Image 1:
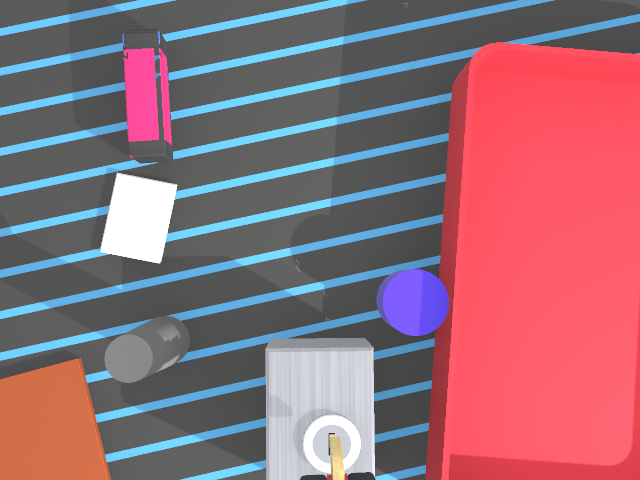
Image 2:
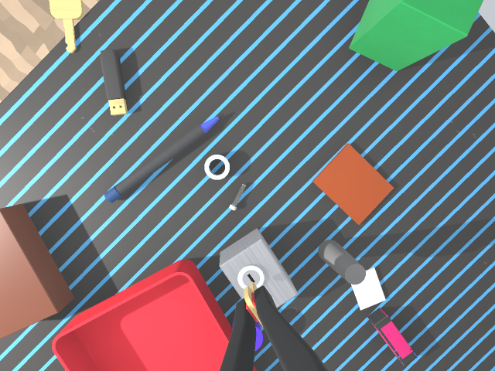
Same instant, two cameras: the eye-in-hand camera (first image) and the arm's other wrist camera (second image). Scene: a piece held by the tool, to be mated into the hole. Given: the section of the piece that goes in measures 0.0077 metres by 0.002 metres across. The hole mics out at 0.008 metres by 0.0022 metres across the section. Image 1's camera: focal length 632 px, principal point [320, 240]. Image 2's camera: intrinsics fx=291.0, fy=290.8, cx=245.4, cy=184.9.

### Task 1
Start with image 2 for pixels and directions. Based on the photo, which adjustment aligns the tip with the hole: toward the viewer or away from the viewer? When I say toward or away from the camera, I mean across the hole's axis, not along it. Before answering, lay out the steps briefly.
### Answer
Image 2: tip at [253, 284], hole at [251, 278]
Image 1: tip at [332, 440], hole at [331, 444]
Let g be the gap along the axis, d the offset away from image 2's camera, and s the offset to the right in image 2
s ≈ 1.1 mm
In image 2 it looks 4.8 mm out along the axis: 0.4 g + 0.91 d - 0.01 s = 4.8
In image 1 it looks -1.0 mm out along the axis: 0.26 g - 0.83 d - 0.49 s = -1.0
Solving: g = 6.3 mm, d = 2.5 mm
=> toward
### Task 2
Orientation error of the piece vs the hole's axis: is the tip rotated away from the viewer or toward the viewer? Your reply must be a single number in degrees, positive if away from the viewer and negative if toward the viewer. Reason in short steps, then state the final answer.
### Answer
If it were straight, the piece would be seen about 25° from end-on
It's seen about 21° from end-on
Its back end leans 25 - 21 = 4° toward the viewer, so its tip points away from the viewer
=> 4
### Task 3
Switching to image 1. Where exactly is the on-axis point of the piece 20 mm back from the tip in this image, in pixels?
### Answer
[334, 463]
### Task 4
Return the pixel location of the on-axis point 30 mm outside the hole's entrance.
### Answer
[335, 470]
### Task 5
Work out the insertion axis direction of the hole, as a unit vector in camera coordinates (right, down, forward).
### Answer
[-0.02, 0.05, 1.00]
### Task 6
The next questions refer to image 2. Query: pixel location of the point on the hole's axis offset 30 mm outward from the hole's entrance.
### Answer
[254, 297]
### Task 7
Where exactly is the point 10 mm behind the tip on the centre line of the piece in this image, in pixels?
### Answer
[254, 289]
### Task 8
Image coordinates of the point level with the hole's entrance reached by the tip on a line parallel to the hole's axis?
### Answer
[253, 281]
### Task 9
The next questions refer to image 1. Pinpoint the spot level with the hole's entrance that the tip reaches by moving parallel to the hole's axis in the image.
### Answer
[331, 436]
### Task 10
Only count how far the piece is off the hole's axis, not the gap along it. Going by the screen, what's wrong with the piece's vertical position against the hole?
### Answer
It's high
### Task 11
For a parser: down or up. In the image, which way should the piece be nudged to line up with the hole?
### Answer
down
